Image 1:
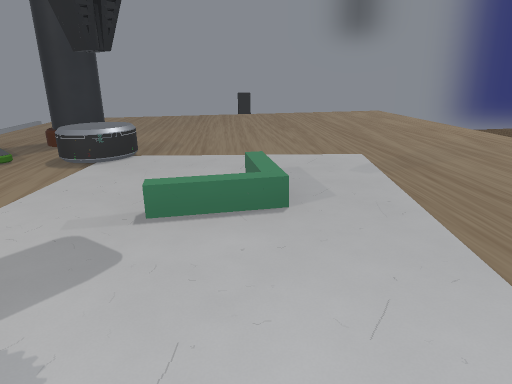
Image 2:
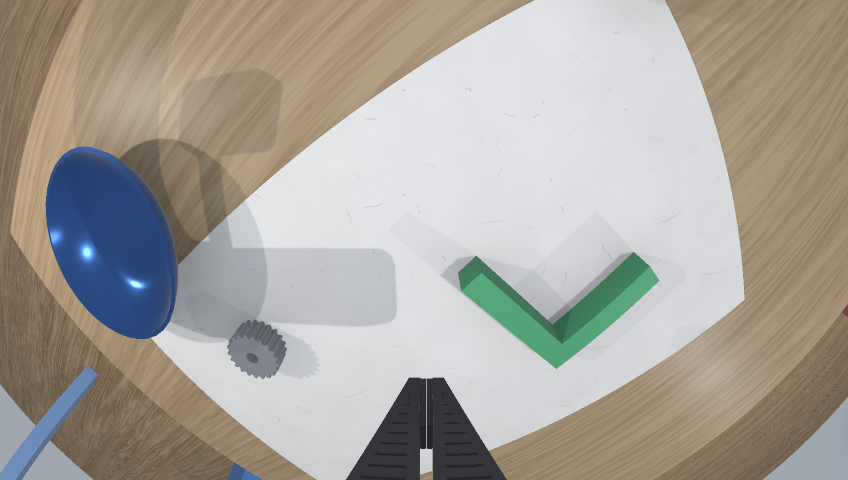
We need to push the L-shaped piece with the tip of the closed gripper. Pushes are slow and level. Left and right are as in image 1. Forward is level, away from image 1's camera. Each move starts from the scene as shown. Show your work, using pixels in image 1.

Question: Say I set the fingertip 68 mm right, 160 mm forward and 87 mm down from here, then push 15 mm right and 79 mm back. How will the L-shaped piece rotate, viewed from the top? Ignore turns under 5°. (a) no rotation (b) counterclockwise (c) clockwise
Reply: Center of mass: (239, 183)
Path: (242, 155) to (256, 174)
Looking along the push, its line passes 18 mm left of the center of mass.
Pushing on the left turns it clockwise.
Answer: c

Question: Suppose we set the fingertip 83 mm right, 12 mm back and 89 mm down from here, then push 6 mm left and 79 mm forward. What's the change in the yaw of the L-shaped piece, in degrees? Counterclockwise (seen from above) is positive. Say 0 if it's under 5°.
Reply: Center of mass: (239, 183)
Path: (257, 219) to (249, 181)
Looking along the push, its line passes 8 mm right of the center of mass.
Pushing on the right turns it counterclockwise.
Answer: 26

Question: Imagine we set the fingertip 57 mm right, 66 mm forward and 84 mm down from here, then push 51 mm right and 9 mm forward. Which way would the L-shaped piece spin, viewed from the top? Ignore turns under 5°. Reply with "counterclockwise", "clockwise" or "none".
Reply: Center of mass: (239, 183)
Path: (222, 176) to (289, 171)
Looking along the push, its line passes 16 mm left of the center of mass.
Pushing on the left turns it clockwise.
Answer: clockwise
